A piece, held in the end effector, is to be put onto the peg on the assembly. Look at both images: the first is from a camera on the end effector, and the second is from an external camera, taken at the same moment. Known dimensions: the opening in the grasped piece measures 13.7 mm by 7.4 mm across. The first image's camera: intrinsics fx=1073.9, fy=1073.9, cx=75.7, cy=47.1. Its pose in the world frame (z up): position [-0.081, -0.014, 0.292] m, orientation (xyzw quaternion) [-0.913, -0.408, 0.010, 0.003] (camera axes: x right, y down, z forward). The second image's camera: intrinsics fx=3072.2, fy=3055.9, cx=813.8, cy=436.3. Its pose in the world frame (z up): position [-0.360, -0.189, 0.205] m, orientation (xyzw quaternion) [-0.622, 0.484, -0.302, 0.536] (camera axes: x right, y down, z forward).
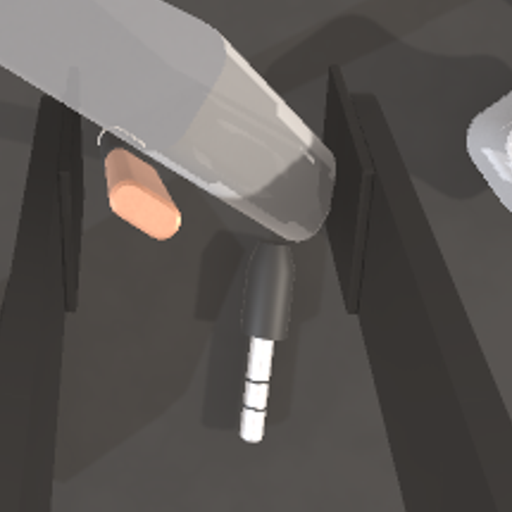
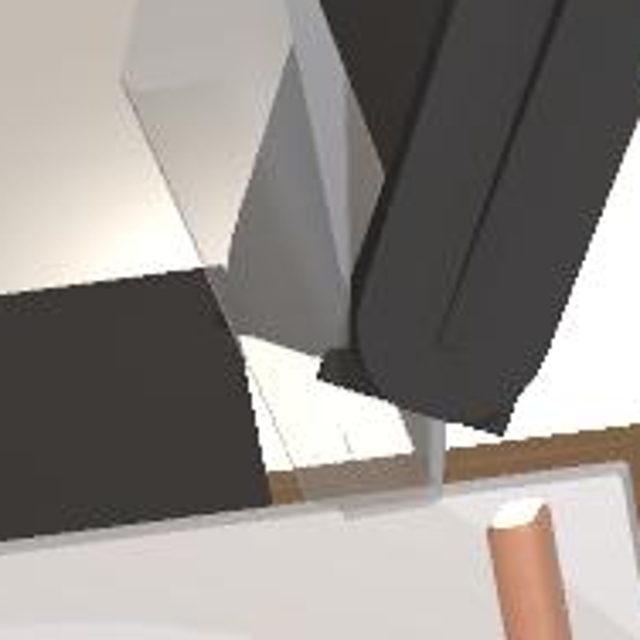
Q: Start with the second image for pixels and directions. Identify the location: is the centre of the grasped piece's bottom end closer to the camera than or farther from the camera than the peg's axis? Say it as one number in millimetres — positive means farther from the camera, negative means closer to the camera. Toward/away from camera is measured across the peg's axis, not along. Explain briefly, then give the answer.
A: Leading end at [397, 460], peg at [517, 512]
Gap along the axis ≈ 5.6 mm
Pushed straight on, it lands at [405, 505]
Its miss has a component of 26.7 px farther from the camera
Scale that way ≈ 2.1 px/mm
Offset = 26.7 / 2.1 = 12.7 mm
Answer: 12.7
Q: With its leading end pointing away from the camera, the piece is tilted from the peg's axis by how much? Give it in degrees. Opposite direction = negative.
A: 28
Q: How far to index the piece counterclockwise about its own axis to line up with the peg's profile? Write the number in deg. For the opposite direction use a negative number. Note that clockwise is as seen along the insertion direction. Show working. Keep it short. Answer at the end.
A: Across its leading end, its midline runs from [349, 468] to [445, 452]
Matched to the peg, that would run from [349, 468] to [445, 453]
So it's rolled about 1° counterclockwise
Answer: -1
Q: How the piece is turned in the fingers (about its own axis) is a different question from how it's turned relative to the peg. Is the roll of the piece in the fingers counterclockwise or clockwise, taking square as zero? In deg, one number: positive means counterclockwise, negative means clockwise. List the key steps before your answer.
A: Across its leading end, its midline runs from [349, 468] to [445, 452]
Square in the fingers, that would run from [355, 486] to [438, 434]
So it's rolled about 34° clockwise
Answer: -34
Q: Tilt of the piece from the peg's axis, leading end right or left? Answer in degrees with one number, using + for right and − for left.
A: 8
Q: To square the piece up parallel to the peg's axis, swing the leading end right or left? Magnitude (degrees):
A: 8 deg left
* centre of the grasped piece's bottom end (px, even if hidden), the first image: [248, 165]
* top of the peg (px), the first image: [145, 210]
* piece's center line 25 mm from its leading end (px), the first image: [200, 128]
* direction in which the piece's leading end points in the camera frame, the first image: [0.41, 0.30, 0.86]
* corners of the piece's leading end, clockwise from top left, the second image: [355, 417], [449, 401], [441, 505], [343, 522]
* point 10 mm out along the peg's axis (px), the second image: [502, 430]
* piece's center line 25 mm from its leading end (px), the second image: [333, 305]
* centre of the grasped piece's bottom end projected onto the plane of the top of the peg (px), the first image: [243, 161]
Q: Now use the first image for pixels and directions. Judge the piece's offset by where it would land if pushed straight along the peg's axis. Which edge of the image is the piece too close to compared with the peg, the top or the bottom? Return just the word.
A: top
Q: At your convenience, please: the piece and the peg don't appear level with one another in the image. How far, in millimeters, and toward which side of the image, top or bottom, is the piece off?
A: Toward the top, 7.9 mm
